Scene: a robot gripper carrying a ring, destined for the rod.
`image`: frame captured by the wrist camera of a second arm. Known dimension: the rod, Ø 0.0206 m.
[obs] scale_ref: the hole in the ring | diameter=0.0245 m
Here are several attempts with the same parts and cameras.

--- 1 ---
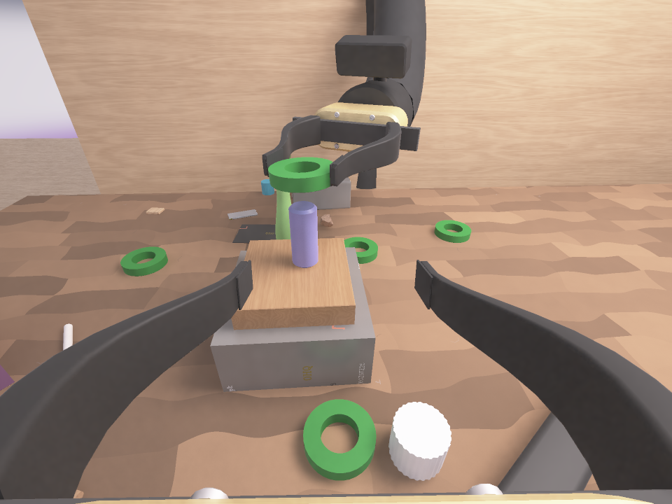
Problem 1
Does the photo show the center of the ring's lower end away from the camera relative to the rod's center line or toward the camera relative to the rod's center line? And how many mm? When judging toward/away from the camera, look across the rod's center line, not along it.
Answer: Away, 2 mm
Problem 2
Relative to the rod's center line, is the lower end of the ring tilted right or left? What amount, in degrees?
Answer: Right, 1.8°
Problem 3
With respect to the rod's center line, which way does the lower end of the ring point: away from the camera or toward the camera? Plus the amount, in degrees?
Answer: Toward, 0.8°
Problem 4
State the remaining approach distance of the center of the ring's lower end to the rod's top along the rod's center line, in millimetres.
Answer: 18 mm

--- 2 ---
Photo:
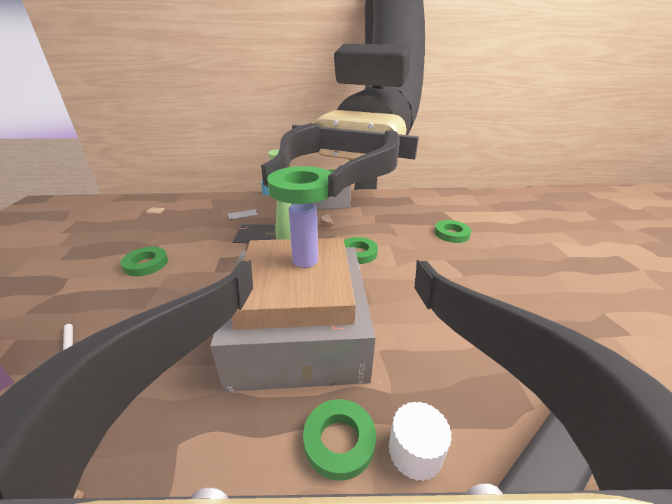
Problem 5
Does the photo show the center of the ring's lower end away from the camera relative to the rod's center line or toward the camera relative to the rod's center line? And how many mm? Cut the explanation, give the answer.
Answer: 0 mm
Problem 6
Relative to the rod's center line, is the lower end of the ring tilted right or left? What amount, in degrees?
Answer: 0.0°
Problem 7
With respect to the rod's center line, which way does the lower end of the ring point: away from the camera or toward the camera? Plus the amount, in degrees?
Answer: 0.0°
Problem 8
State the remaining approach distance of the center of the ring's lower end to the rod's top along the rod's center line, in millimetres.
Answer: 12 mm

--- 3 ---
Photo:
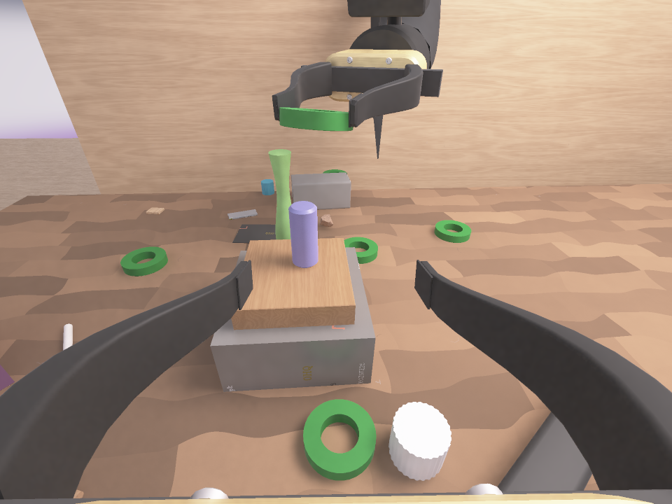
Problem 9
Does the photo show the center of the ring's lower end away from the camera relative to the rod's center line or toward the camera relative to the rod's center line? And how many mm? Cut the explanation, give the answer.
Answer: Toward, 2 mm
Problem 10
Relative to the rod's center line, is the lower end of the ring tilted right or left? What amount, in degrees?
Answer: Left, 4.1°
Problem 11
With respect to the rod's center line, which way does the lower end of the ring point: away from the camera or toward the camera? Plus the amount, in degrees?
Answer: Toward, 7.6°
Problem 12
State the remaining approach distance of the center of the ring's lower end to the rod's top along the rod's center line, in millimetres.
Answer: 54 mm

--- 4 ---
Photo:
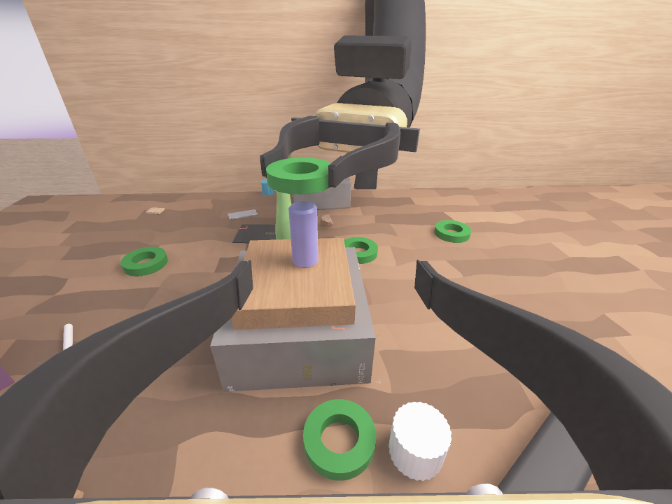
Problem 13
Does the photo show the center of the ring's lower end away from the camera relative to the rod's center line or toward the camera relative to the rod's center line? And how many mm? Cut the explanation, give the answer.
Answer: 0 mm
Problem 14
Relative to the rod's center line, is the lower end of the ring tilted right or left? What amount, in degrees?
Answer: Right, 0.1°
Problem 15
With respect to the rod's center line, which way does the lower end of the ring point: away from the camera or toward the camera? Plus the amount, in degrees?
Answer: Toward, 0.1°
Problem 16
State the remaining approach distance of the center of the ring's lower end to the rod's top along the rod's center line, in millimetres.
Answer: 18 mm

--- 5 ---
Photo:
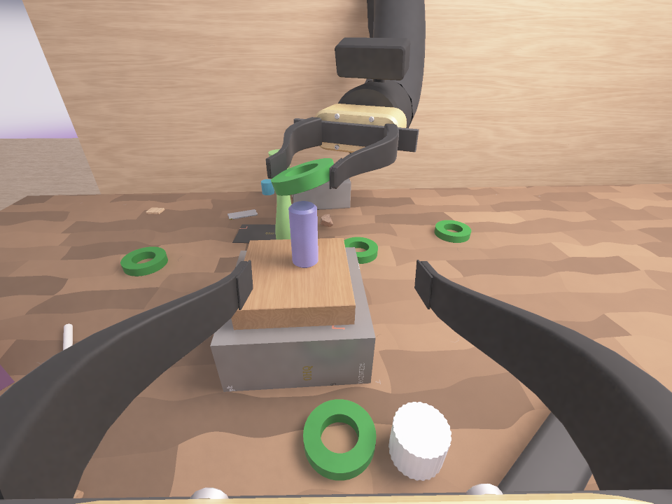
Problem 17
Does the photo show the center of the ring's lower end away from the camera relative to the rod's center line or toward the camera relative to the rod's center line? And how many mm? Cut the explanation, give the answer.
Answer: Away, 7 mm
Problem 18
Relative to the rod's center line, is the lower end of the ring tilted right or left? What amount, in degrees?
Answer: Right, 16.9°
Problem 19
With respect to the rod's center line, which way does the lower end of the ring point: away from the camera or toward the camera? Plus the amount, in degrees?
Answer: Toward, 7.5°
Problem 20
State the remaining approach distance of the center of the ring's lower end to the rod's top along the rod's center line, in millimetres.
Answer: 14 mm

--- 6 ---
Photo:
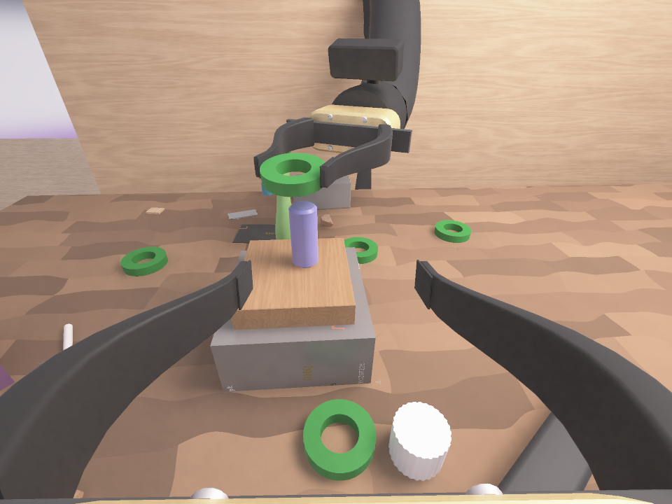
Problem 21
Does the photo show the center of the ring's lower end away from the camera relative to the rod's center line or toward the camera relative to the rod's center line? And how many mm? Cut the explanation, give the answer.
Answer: Away, 7 mm
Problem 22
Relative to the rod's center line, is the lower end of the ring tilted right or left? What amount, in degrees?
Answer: Right, 1.0°
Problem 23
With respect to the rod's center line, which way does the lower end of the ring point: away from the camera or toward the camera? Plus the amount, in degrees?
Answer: Away, 8.5°
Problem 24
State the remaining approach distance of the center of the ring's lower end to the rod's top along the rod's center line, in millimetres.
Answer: 17 mm

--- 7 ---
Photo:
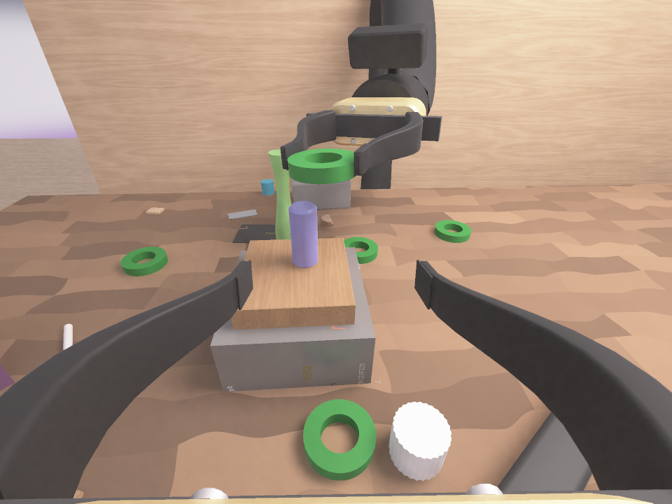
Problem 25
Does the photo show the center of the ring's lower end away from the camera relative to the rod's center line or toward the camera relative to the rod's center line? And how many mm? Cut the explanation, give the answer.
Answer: Toward, 9 mm
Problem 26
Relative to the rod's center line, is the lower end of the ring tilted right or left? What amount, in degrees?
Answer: Right, 2.4°
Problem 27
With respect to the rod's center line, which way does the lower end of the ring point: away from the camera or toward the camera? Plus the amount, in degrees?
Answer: Toward, 1.6°
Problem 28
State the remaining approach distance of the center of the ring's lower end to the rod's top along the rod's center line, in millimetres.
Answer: 27 mm

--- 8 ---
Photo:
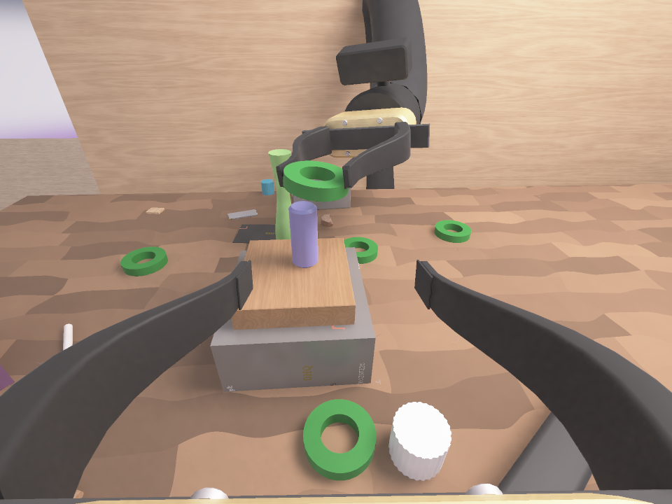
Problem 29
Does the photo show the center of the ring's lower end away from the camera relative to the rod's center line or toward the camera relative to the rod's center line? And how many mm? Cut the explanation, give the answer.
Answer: Away, 1 mm
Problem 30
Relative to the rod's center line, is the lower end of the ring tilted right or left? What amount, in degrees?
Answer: Left, 7.0°
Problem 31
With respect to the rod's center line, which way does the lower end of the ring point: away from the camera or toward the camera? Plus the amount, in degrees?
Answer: Away, 3.4°
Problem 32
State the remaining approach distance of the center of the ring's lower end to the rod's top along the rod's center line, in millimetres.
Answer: 14 mm
